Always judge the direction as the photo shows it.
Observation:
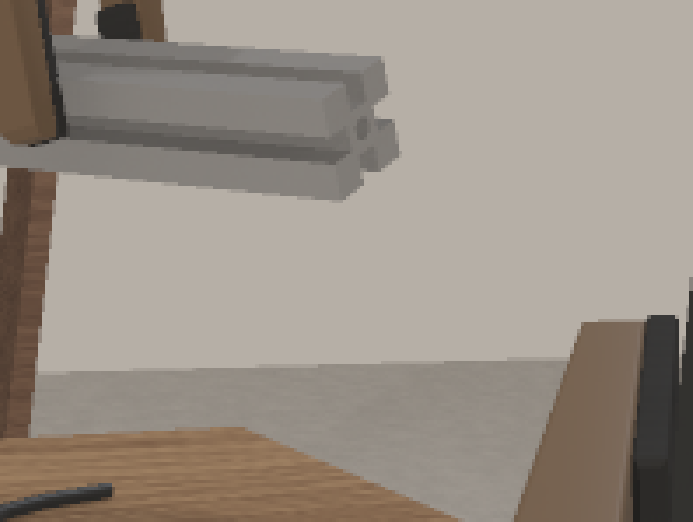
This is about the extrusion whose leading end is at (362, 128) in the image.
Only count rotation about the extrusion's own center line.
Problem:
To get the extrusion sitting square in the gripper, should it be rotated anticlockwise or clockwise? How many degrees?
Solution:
clockwise, 27°

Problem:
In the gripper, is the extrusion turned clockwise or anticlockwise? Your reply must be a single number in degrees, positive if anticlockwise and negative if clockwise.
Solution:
+27
